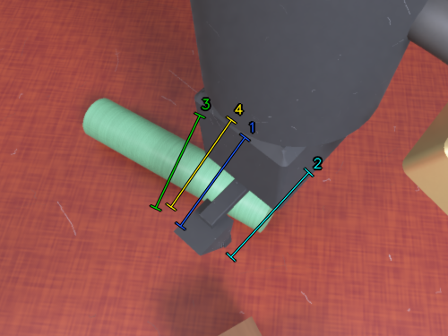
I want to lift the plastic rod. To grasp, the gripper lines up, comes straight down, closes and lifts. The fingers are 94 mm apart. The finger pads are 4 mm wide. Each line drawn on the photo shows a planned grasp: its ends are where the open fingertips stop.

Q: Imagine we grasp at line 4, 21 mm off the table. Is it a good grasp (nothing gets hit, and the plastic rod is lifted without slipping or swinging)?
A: Yes.
